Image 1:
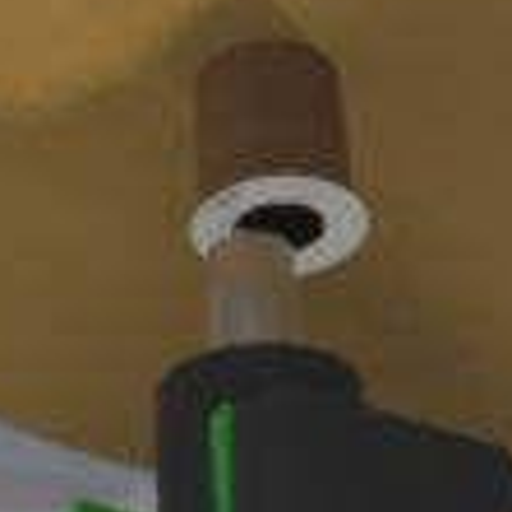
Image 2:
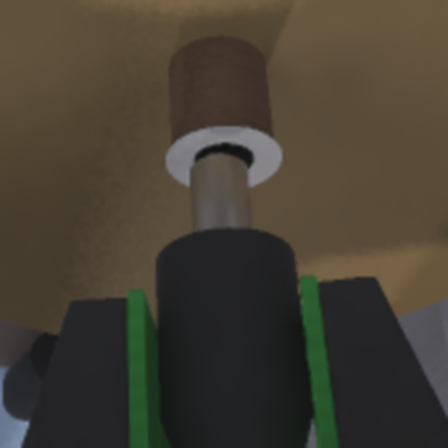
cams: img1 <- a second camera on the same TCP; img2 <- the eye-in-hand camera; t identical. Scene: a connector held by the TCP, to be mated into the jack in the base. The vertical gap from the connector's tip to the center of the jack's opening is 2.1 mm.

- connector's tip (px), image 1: (249, 247)
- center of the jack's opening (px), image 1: (279, 228)
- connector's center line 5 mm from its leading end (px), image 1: (253, 312)
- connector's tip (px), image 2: (218, 165)
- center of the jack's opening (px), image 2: (223, 159)
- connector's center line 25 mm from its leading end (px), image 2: (236, 403)
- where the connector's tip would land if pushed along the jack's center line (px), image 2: (217, 147)
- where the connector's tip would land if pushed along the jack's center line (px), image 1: (247, 220)
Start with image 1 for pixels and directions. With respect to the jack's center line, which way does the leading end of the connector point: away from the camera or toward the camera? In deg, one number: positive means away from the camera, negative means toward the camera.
0
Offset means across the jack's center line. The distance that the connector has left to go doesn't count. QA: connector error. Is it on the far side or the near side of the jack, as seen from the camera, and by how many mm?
Near side, 1.1 mm
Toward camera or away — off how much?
1.1 mm toward the camera.
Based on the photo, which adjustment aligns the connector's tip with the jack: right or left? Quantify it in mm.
right, 2.0 mm
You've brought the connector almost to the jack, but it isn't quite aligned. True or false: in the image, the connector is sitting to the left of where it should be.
True
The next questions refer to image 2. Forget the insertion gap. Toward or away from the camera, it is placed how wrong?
Too much toward the camera
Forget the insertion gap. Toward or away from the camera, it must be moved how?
Away from the camera
